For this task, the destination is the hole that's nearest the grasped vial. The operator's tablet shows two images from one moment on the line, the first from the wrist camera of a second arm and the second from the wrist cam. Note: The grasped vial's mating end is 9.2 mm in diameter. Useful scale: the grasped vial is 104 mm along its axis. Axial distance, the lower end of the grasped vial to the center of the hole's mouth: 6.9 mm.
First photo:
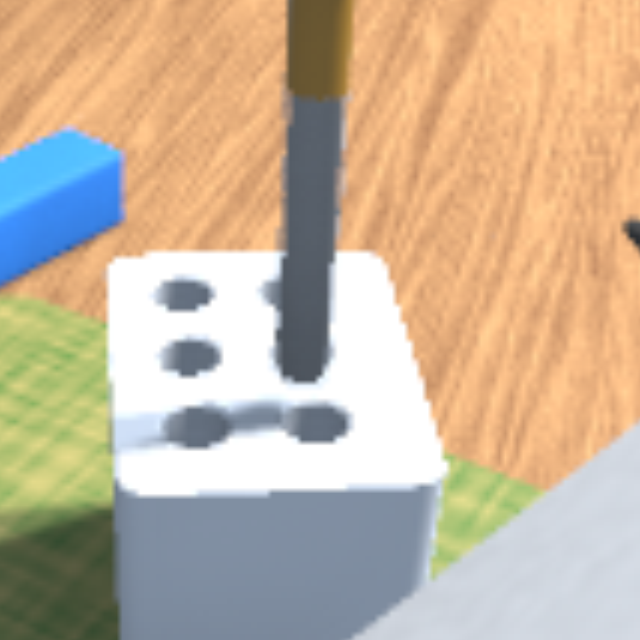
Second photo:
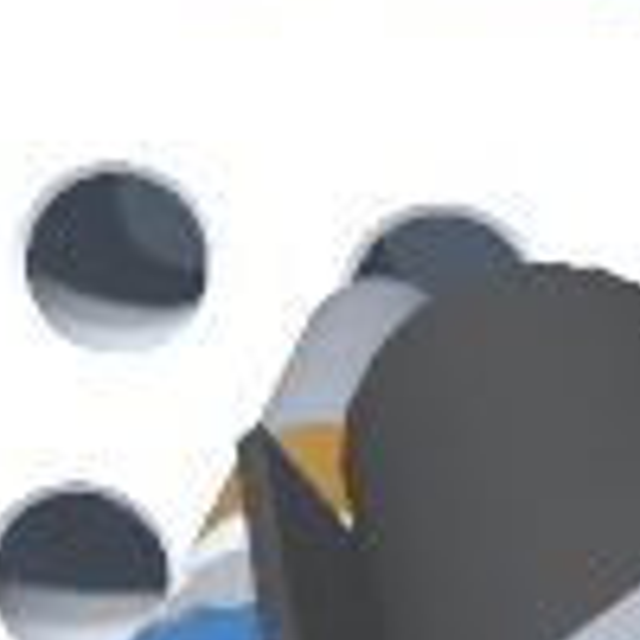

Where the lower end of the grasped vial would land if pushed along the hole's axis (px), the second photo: (383, 339)
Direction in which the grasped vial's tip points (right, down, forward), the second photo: [0.13, -0.14, 0.98]
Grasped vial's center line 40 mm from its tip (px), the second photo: (339, 480)
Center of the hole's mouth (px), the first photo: (315, 419)
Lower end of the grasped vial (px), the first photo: (301, 374)
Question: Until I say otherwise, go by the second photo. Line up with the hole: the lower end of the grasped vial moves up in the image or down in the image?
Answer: Up
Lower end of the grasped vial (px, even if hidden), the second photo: (378, 355)
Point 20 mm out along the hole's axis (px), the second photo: (432, 357)
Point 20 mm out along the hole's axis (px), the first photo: (322, 318)
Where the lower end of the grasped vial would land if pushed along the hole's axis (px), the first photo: (299, 408)
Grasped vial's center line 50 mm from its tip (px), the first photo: (316, 96)
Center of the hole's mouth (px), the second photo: (441, 308)
